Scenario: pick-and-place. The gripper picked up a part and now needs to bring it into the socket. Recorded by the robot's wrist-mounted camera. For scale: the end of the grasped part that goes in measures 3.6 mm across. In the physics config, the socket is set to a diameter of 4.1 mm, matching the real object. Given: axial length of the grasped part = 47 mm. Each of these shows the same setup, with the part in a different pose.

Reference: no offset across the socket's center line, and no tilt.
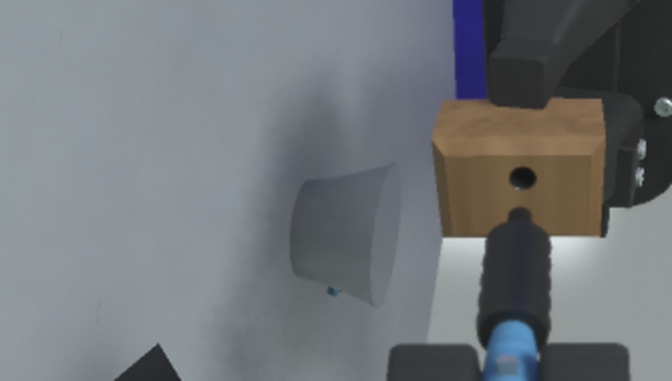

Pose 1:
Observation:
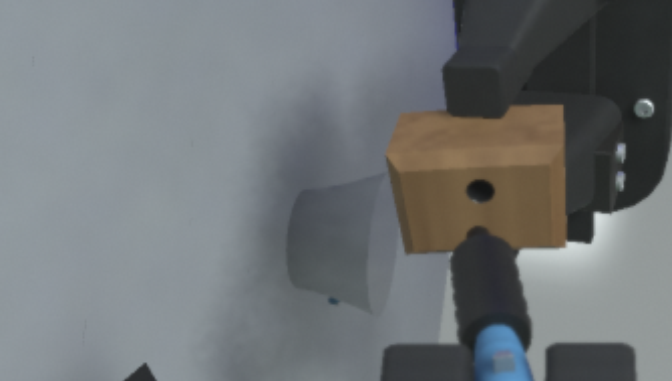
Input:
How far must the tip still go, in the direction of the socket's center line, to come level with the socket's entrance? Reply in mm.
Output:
7 mm

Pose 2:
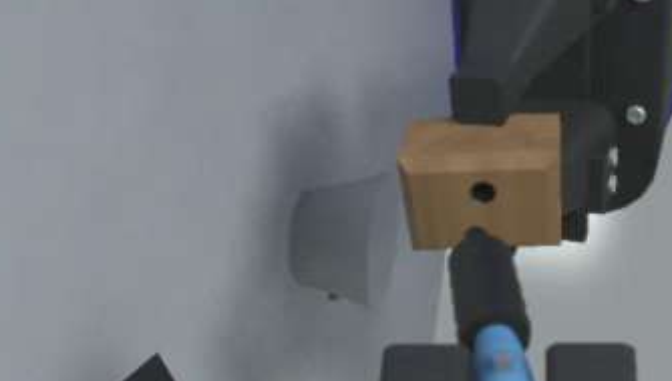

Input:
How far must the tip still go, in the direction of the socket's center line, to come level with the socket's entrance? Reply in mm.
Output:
15 mm

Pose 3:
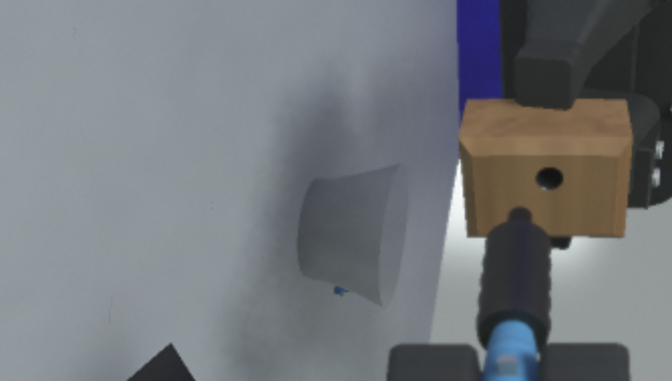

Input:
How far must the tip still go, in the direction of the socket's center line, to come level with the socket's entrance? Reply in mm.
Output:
11 mm
